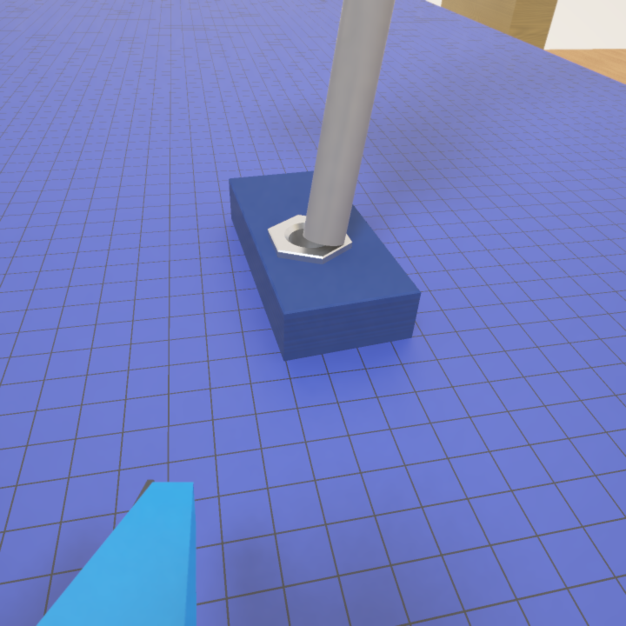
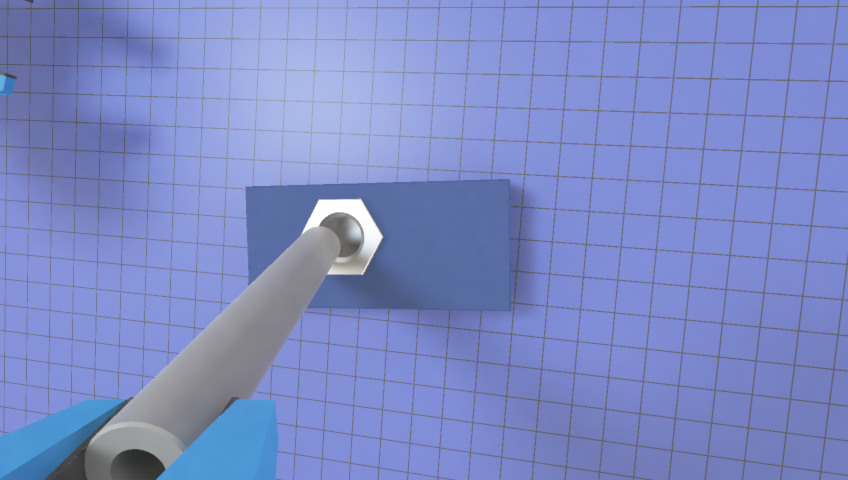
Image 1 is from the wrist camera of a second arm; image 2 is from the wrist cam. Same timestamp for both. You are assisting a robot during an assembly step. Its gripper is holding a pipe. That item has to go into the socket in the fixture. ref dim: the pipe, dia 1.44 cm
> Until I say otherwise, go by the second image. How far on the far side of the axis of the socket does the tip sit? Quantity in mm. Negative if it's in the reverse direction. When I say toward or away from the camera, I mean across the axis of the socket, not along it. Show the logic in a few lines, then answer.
The second image: tip at x=319, y=246, socket at x=340, y=237
The first image: tip at x=323, y=238, socket at x=309, y=234
Let g be the gap along the axis, d the offset away from the second image's camera, and s the offset downward in the second image
s ≈ 2.0 mm
In the second image it looks 7.3 mm out along the axis: 0.34 g + 0.94 d - 0.02 s = 7.3
In the first image it looks -1.1 mm out along the axis: 0.87 g - 0.45 d + 0.22 s = -1.1
Solving: g = 1.9 mm, d = 7.1 mm
So: 7.1
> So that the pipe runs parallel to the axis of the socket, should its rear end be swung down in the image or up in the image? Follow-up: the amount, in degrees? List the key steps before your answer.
Tip at x=319, y=246
50 mm back along its center line: x=278, y=298
If it were straight, that would be at x=242, y=259
The difference has a component of 43.5 px down in the image
At about 4.02 px/mm, that's 43.5 / 4.02 = 10.8 mm
Its rear end leans asin(10.8 / 50) = 12° that way, so its tip points up in the image
So: up, 12°
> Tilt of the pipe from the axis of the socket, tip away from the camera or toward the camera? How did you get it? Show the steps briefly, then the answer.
Tip at x=319, y=246
50 mm back along its center line: x=278, y=298
If it were straight, that would be at x=242, y=259
The difference has a component of 25.5 px toward the camera
At about 3.71 px/mm, that's 25.5 / 3.71 = 6.9 mm
Its rear end leans asin(6.9 / 50) = 8° that way, so its tip points away from the camera
So: away
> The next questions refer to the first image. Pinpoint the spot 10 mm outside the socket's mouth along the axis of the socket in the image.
x=310, y=208
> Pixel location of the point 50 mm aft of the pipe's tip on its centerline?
x=354, y=79
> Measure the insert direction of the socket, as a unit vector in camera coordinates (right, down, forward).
[-0.04, 0.78, 0.63]
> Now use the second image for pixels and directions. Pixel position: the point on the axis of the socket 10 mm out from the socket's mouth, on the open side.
x=329, y=238
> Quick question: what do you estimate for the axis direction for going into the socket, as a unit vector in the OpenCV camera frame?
[0.17, -0.06, 0.98]
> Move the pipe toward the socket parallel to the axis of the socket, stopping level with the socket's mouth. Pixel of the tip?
x=321, y=245
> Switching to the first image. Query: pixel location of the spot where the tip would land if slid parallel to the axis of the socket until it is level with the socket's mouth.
x=323, y=243
